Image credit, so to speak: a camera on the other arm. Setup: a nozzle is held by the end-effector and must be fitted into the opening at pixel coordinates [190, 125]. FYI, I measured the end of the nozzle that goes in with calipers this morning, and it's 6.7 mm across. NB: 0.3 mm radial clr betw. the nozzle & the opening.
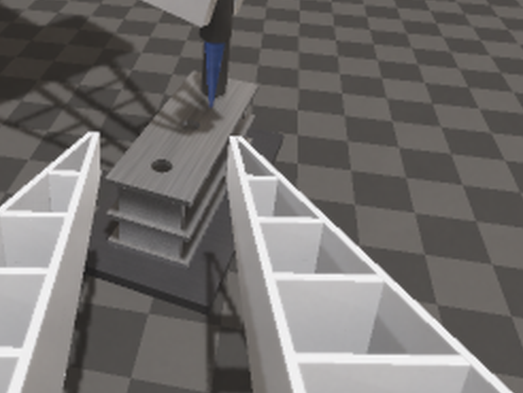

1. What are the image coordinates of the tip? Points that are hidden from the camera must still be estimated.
(211, 106)
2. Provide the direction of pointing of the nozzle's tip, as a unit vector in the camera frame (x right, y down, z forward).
[-0.01, 0.80, 0.61]
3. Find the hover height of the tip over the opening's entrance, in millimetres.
12.4
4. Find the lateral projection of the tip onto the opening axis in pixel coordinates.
(191, 95)
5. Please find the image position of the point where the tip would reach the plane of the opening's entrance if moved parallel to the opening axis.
(209, 136)
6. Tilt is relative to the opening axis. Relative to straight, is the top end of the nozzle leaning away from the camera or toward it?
It leans 5 degrees toward the camera.
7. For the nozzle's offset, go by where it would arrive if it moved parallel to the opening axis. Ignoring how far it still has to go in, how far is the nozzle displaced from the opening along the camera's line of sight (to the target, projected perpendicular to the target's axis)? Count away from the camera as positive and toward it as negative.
-6.3 mm
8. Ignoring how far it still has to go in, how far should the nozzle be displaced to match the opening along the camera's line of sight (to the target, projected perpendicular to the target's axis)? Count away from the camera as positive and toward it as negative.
+6.3 mm
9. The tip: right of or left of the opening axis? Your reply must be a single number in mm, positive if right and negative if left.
7.0
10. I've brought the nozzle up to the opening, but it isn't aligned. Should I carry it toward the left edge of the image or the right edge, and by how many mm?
The left edge, 7.0 mm
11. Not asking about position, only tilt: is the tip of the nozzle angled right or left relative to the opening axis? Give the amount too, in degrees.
1 degree right
